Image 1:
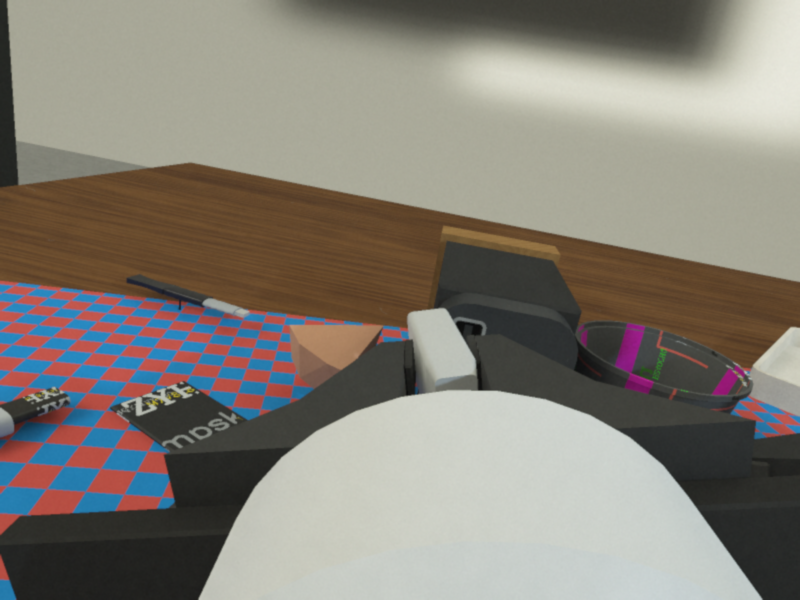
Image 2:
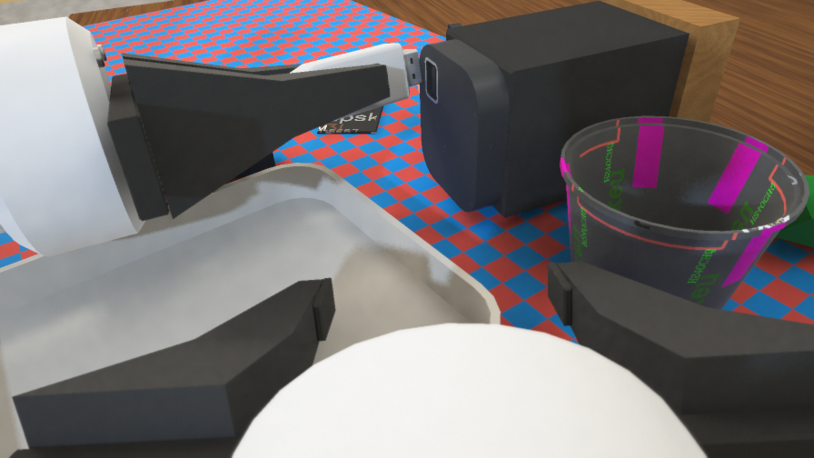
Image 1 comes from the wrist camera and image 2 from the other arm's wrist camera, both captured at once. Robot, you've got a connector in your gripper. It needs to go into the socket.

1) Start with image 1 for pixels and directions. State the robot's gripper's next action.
Swing the connector's rear end 13° left, pivoting on its tip. Turn it 14° clockwise, as seen from its rear end. Shift the connector 12.5 mm right and 2.3 mm away from the camera. Then guide it straight in.
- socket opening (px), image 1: [465, 340]
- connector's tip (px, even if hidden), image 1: [425, 330]
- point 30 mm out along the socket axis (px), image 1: [465, 386]
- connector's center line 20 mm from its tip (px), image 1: [437, 358]
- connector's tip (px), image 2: [414, 66]
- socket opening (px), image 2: [431, 80]
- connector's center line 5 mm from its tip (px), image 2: [402, 69]
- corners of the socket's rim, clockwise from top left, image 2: [426, 59], [436, 67], [436, 101], [426, 93]
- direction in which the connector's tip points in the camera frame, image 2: [0.82, -0.36, 0.45]
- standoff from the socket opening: 1.1 mm
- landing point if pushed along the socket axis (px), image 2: [416, 65]
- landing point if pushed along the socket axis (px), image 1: [425, 329]

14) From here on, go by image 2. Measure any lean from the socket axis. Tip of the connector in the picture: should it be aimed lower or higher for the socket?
lower

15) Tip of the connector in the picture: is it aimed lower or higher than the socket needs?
higher
